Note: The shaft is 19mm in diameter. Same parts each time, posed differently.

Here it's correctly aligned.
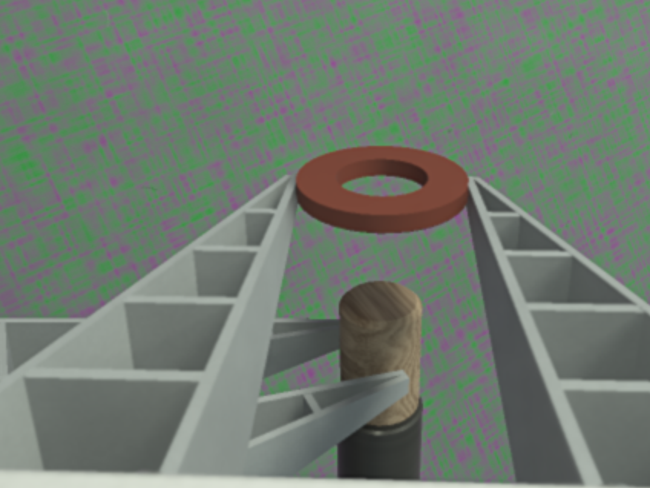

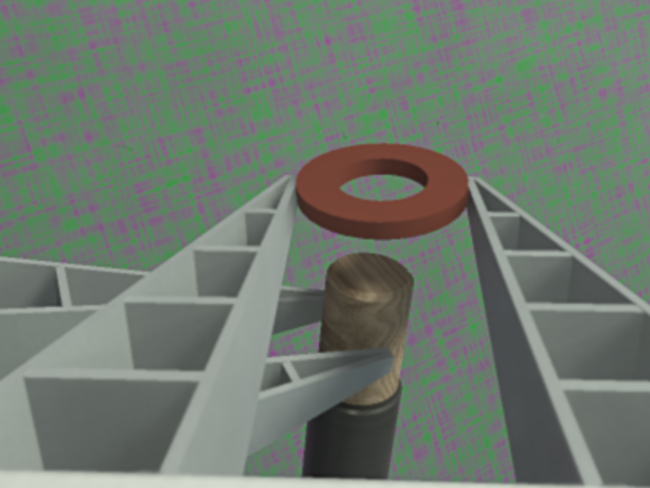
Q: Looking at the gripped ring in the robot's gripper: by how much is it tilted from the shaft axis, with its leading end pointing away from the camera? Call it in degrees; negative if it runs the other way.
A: 4
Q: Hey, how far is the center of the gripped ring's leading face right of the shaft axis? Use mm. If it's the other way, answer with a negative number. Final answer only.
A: 0.2
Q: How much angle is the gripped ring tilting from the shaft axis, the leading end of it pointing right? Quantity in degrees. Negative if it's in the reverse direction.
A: 7
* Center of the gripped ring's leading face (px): (381, 195)
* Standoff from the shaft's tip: 15.5 mm
